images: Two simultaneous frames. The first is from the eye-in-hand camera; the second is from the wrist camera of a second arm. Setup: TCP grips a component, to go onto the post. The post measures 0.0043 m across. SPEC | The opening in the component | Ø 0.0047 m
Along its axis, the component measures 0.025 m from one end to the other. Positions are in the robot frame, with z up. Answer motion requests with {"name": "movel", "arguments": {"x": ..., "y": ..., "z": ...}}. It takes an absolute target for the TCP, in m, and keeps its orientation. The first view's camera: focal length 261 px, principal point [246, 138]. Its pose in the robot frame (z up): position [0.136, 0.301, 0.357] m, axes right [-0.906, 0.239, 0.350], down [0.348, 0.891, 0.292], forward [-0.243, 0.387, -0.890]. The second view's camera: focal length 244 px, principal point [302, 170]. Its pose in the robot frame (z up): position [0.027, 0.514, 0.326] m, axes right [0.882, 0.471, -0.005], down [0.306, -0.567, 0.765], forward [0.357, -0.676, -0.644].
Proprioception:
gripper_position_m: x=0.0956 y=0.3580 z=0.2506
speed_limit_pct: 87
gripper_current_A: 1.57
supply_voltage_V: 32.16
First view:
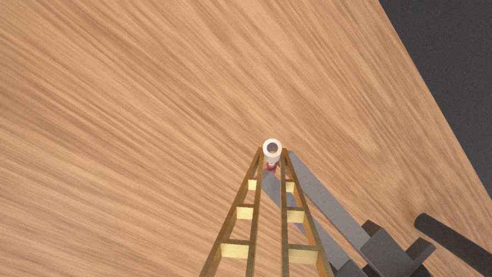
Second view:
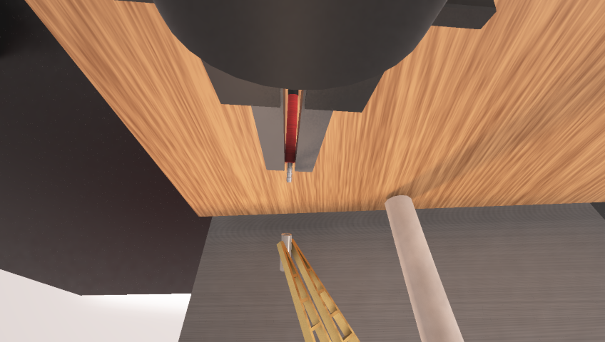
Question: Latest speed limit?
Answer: 87%
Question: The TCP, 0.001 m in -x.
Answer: {"name": "movel", "arguments": {"x": 0.0946, "y": 0.3580, "z": 0.2506}}
